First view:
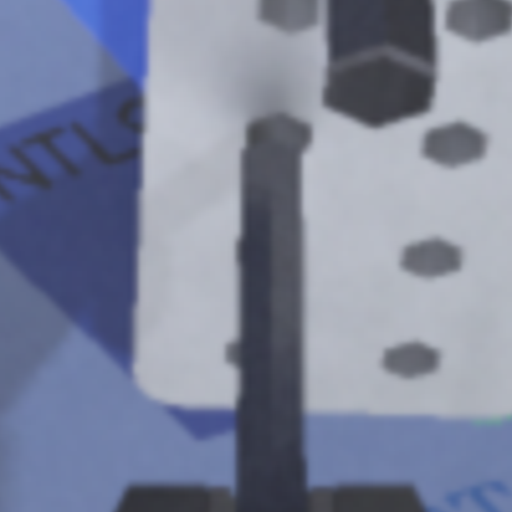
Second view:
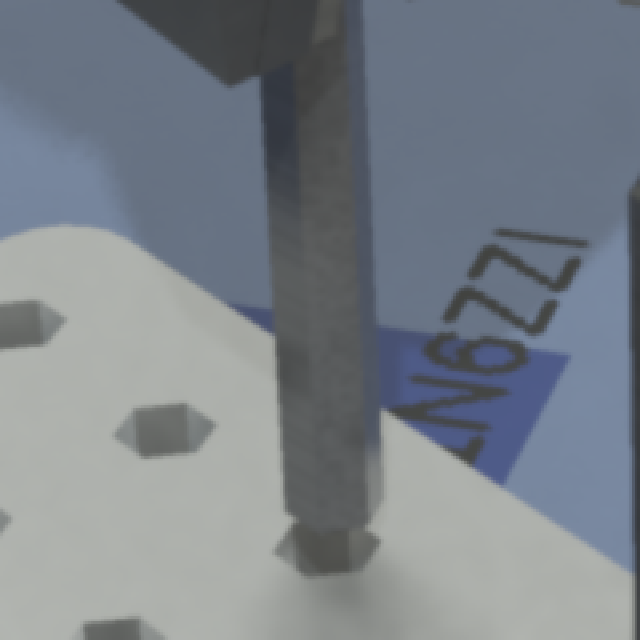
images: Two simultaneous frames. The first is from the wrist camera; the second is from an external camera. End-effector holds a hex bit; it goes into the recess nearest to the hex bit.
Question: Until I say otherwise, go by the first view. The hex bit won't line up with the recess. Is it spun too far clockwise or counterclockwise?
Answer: It's spun 4° too far counterclockwise.
